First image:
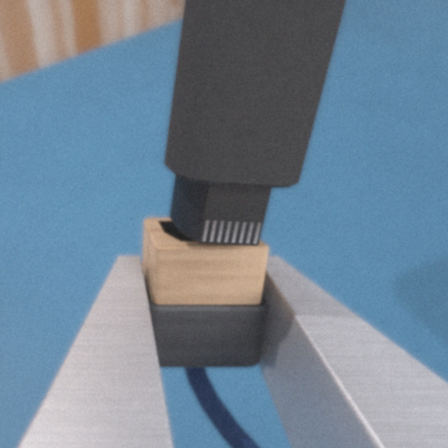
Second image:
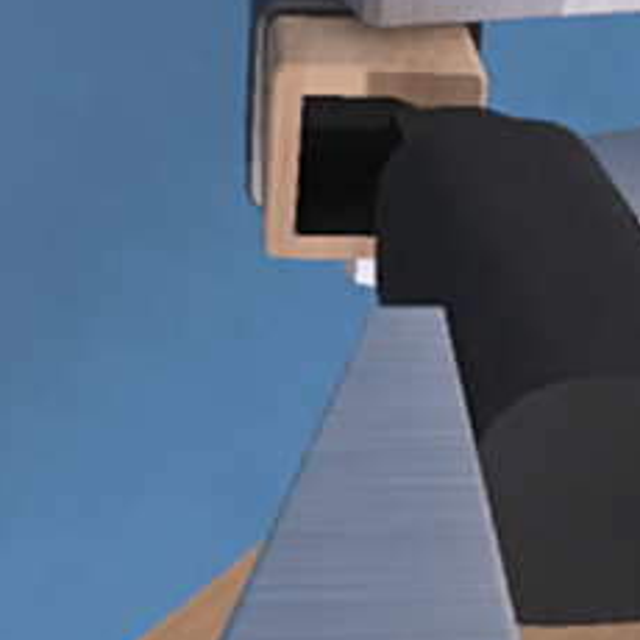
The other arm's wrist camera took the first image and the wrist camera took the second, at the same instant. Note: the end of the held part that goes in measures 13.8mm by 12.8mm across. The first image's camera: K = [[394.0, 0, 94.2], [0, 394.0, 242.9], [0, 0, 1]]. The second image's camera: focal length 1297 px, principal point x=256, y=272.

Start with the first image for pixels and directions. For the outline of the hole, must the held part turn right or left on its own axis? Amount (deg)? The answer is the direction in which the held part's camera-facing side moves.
2 degrees left

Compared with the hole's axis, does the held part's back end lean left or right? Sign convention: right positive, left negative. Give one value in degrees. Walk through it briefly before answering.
Tip at x=215, y=231
30 mm back along its center line: x=252, y=39
If it were straight, that would be at x=236, y=40
The difference has a component of 15.7 px right
At about 7.17 px/mm, that's 15.7 / 7.17 = 2.2 mm
Its back end leans asin(2.2 / 30) = 4° that way, so its tip points left
So: 4

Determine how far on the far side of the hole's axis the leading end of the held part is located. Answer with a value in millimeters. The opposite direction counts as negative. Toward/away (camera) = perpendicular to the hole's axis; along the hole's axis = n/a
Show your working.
The first image: tip at x=215, y=231, hole at x=200, y=230
The second image: tip at x=459, y=176, hole at x=371, y=169
Let g be the gap along the axis, d the offset away from the first image's camera, and s the offset to the right in the first image
s ≈ 2.8 mm
In the first image it looks 0.0 mm out along the axis: 0.96 g + 0.29 d - 0.01 s = 0.0
In the second image it looks 7.5 mm across the axis (right is positive): -0.85 d + 0.52 s = 7.5
Solving: g = 2.2 mm, d = -7.1 mm
So: -7.1
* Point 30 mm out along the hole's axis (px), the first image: x=216, y=61
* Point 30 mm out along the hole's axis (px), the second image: x=411, y=369
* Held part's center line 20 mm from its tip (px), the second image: x=510, y=288
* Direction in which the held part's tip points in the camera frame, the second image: [-0.06, -0.49, 0.87]
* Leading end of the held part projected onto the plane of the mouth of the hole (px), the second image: x=455, y=164
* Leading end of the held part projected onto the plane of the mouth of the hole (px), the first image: x=214, y=243

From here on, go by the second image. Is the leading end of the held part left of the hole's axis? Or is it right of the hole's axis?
Right
